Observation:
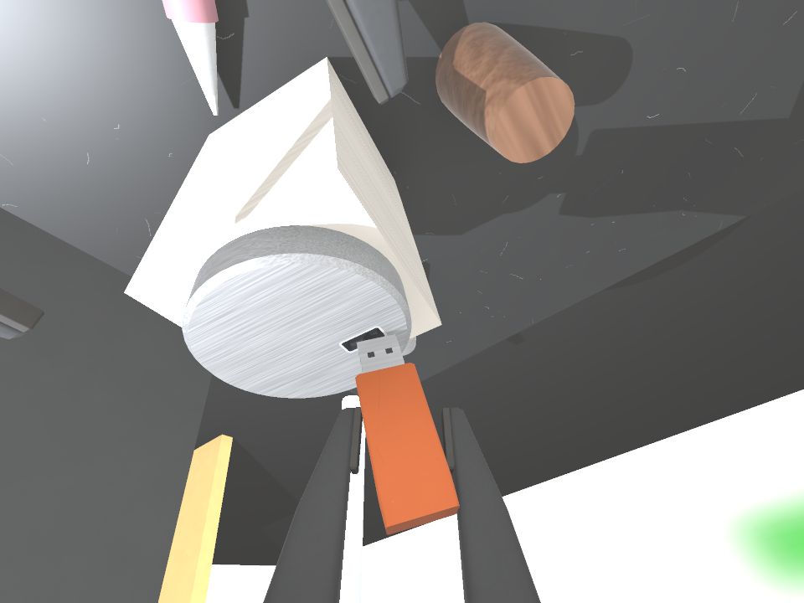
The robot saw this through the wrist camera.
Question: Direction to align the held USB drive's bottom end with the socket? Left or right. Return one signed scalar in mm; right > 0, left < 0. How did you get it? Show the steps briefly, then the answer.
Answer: Leading end at (376, 342), socket at (363, 339)
Gap along the axis ≈ 0.6 mm
Pushed straight in, it lands at (376, 340)
Its miss has a component of 12.9 px right
Scale that way ≈ 3.33 px/mm
Offset = 12.9 / 3.33 = 3.9 mm
=> -3.9
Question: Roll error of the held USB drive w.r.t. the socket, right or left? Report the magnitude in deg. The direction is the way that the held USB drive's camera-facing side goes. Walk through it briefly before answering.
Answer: Across its leading end, its midline runs from (357, 346) to (395, 338)
Matched to the socket, that would run from (359, 350) to (393, 333)
So it's rolled about 25° right
=> 25° right
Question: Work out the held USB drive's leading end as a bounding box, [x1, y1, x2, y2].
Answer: [356, 333, 396, 350]
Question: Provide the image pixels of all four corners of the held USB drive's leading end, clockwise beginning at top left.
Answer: (356, 341), (395, 333), (396, 342), (357, 350)
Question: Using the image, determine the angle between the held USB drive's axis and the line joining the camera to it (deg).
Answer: 53
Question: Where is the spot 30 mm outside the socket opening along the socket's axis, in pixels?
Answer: (374, 436)
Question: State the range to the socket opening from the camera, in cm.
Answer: 10.7 cm
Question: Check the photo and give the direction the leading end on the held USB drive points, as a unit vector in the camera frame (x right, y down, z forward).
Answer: [-0.25, -0.70, 0.67]
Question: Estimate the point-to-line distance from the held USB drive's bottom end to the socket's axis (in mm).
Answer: 4.1
